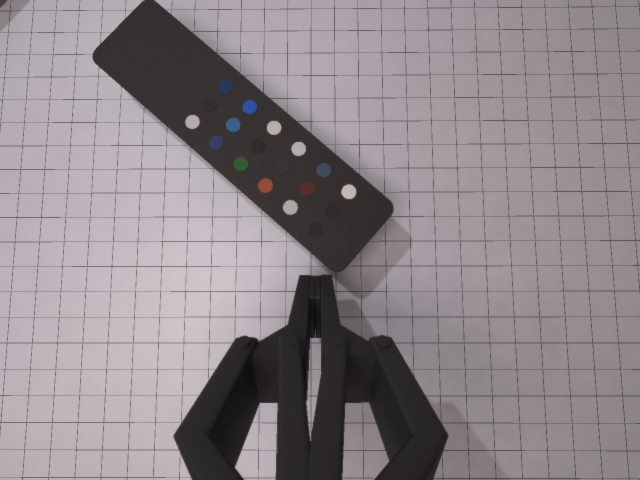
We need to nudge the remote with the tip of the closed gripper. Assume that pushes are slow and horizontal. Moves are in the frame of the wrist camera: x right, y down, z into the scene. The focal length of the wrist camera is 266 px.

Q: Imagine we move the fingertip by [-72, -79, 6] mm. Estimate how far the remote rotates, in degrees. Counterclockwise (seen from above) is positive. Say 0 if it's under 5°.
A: 0

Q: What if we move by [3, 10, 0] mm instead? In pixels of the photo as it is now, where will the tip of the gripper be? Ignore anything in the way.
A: [321, 316]
